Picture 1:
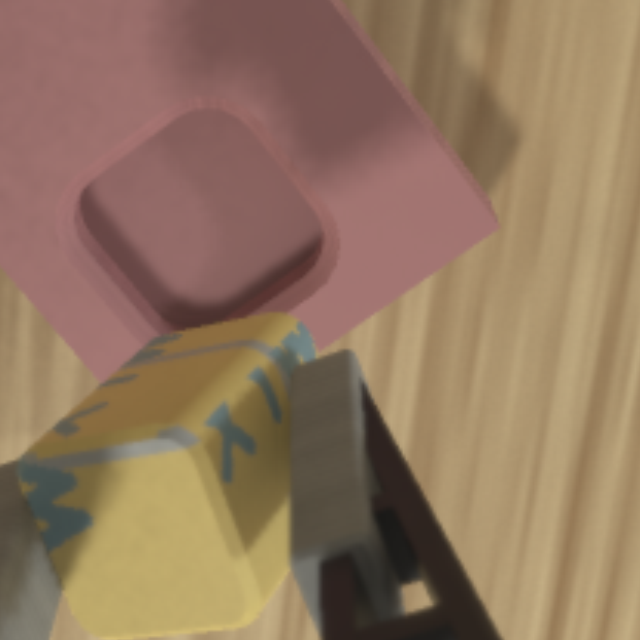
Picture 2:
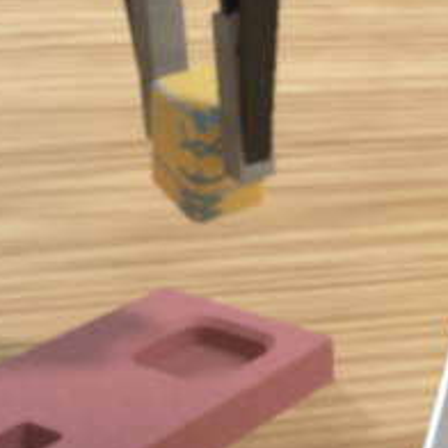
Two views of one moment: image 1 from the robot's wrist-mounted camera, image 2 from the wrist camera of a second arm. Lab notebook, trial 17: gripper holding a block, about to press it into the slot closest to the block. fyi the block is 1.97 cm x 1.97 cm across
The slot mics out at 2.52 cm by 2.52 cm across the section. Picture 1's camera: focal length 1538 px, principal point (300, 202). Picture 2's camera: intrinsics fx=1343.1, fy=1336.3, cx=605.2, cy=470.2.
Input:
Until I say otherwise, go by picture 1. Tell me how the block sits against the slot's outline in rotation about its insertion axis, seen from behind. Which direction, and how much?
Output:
Clockwise, 16.7 degrees
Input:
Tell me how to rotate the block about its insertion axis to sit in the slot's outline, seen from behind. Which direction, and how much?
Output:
Counterclockwise, 16.7 degrees
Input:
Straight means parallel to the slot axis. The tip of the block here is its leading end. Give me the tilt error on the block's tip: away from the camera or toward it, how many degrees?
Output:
Toward the camera, 4.9°
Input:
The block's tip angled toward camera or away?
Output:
toward
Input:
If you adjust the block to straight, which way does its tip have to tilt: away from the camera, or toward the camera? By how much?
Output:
Away from the camera, 4.9 degrees
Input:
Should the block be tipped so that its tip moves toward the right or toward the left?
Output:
Its tip should move toward the left.
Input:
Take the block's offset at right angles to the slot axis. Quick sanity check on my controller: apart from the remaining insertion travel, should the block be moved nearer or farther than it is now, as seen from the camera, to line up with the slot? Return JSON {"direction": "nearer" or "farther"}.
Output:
{"direction": "nearer"}
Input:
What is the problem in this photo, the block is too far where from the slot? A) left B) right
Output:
B
